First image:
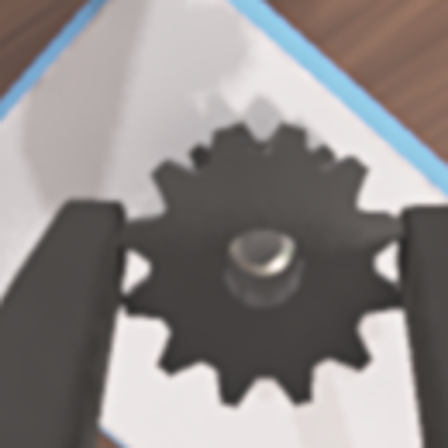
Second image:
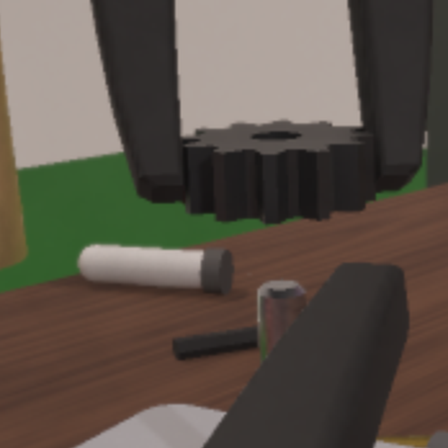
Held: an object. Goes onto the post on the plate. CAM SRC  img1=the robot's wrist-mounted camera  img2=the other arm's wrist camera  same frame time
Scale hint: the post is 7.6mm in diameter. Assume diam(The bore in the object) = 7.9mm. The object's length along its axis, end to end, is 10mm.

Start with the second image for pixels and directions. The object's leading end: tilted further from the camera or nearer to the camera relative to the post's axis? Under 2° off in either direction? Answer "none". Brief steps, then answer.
If it were straight, the object would be seen about 78° from end-on
It's seen about 77° from end-on
Its rear end leans 78 - 77 = 1° nearer to the camera, so its leading end points further from the camera
=> none
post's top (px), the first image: (261, 244)
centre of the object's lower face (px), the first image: (261, 258)
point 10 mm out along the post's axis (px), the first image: (261, 254)
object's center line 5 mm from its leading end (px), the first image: (261, 263)
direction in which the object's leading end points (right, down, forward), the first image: [-0.03, 0.06, 1.00]
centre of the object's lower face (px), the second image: (278, 201)
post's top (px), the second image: (280, 284)
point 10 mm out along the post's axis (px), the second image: (278, 220)
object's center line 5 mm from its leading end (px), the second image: (277, 168)
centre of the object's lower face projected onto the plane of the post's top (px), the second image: (280, 284)
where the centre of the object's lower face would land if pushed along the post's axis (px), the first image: (261, 244)
